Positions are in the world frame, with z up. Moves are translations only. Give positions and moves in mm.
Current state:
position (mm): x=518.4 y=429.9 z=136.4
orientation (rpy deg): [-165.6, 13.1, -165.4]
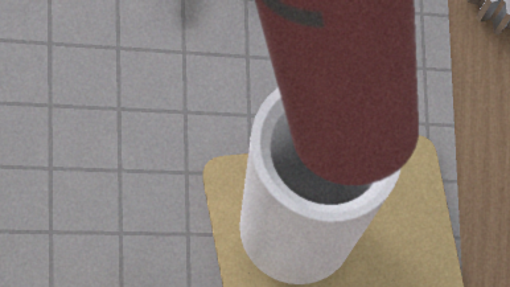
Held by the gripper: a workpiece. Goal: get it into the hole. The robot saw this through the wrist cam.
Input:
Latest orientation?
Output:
[-165.6, 13.1, -165.4]
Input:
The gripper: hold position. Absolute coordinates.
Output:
x=518.4 y=429.9 z=136.4
